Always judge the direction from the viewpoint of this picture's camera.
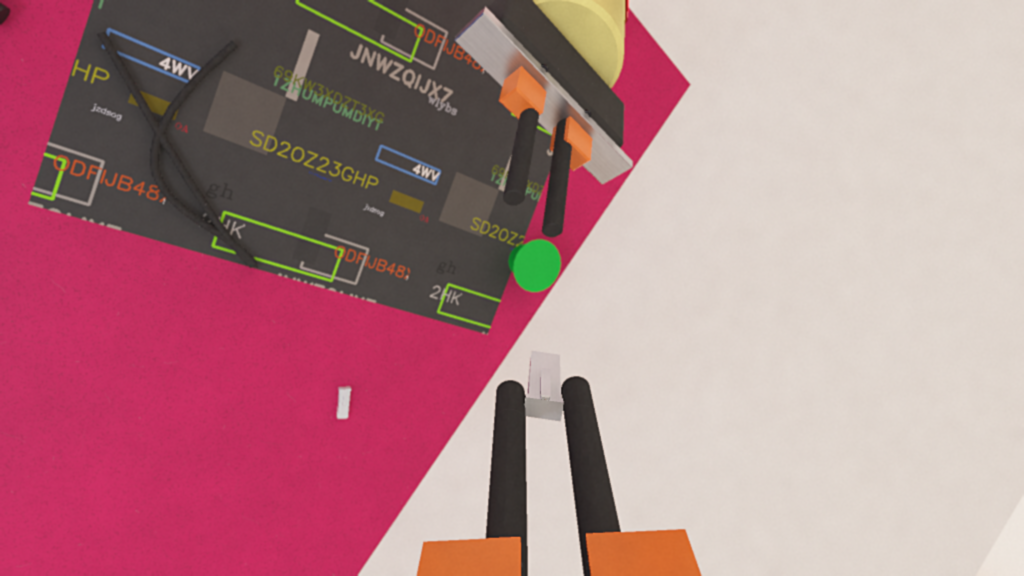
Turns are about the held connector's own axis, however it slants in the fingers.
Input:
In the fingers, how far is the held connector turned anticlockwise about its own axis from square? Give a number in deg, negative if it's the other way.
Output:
-12

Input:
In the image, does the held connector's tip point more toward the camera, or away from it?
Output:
away
